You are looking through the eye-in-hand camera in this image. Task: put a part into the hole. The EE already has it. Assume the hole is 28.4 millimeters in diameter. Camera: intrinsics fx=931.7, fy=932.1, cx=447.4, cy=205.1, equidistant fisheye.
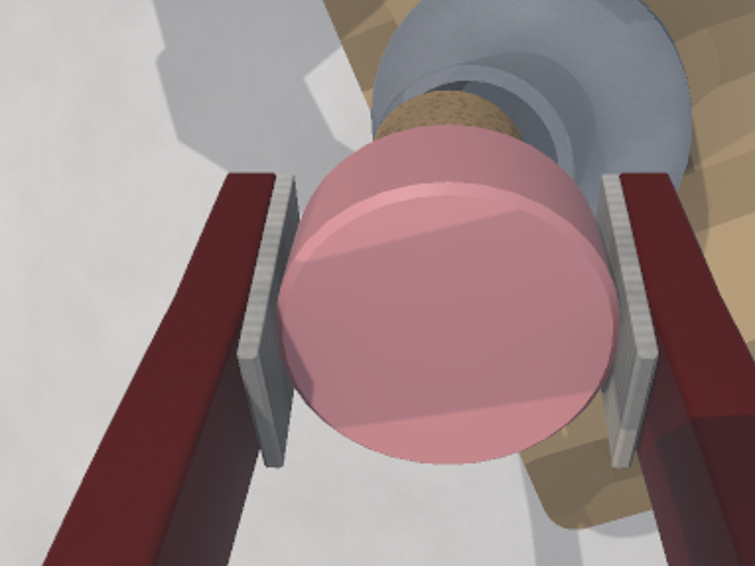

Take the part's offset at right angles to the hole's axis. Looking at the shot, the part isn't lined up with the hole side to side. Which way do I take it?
Right
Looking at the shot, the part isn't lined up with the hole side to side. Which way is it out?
Left
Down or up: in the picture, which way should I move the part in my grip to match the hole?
down
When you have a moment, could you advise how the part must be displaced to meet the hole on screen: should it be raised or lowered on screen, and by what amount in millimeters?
Lowered, 2 mm
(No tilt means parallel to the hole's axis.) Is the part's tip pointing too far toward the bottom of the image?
No
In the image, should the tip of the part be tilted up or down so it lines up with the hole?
down
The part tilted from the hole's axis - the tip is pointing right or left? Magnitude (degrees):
left, 13°
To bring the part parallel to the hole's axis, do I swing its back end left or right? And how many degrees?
left, 13°
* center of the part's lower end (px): (447,163)
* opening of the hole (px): (469,169)
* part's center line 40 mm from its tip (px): (447,310)
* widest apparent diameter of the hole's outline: 178 px
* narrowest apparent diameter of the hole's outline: 170 px
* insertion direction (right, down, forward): [0.23, -0.21, 0.95]
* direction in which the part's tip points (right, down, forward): [0.00, -0.46, 0.89]
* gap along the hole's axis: 5 mm
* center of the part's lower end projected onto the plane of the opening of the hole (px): (455,158)
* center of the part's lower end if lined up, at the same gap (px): (462,175)
